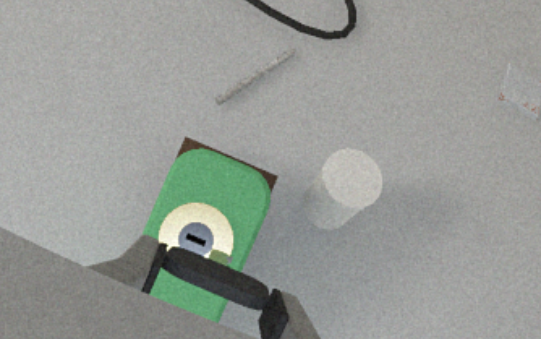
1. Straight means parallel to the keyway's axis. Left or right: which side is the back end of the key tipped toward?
Left
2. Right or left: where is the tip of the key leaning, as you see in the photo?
right
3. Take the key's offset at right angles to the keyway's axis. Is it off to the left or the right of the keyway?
right
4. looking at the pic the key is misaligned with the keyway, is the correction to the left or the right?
to the left
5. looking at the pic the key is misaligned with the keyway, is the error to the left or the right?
to the right
